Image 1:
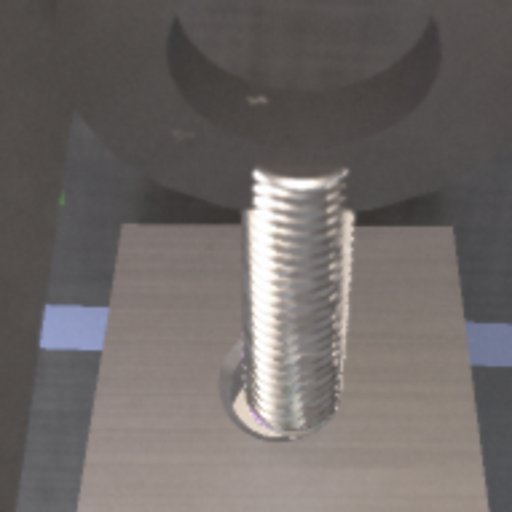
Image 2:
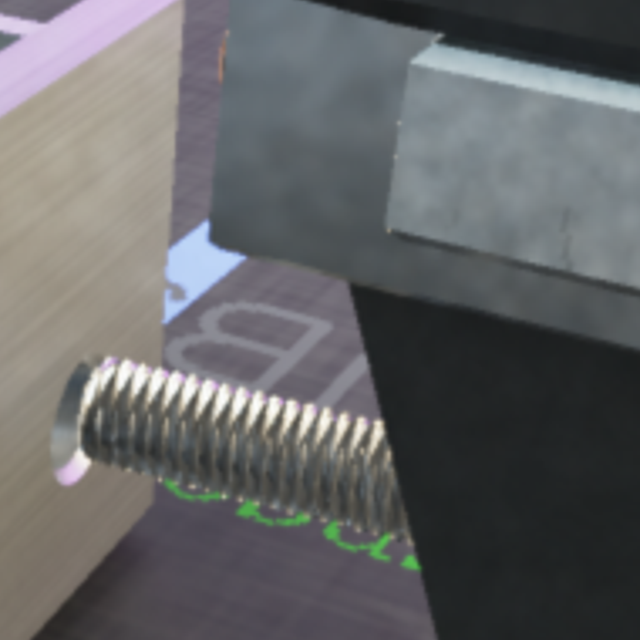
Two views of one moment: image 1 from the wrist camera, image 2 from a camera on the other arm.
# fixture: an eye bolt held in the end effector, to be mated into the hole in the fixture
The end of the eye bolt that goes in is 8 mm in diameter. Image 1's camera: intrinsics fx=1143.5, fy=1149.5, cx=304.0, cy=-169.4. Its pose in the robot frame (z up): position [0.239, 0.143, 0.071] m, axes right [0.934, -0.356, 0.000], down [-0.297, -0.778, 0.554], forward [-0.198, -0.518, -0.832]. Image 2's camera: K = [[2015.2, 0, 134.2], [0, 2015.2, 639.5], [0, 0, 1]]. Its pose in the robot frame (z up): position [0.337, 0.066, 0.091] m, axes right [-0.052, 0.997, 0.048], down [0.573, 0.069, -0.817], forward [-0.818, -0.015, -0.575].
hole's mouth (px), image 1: (279, 381)
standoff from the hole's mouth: 1.9 mm
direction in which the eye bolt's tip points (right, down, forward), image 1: [-0.02, 0.82, 0.57]
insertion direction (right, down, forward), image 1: [-0.01, 0.83, 0.55]
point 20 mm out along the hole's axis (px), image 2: (334, 486)
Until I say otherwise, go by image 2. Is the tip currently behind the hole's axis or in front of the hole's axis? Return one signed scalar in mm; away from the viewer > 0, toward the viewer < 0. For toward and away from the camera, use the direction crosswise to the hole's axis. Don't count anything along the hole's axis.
-1.9
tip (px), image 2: (99, 408)
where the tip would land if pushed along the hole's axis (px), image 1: (292, 403)
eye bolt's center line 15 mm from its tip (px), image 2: (290, 456)
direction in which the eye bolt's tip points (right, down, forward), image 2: [-0.90, -0.26, 0.34]
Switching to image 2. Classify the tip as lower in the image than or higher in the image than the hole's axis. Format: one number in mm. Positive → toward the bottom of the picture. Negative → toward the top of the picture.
-1.1
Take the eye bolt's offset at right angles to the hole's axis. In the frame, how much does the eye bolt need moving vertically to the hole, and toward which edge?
1.1 mm, toward the bottom edge
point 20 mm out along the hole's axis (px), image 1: (279, 225)
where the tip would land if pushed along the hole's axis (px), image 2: (75, 402)
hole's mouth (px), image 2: (81, 419)
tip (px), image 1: (292, 390)
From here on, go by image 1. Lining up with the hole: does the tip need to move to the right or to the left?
left
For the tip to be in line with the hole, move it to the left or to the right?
left
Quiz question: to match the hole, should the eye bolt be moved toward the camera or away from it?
Away from it
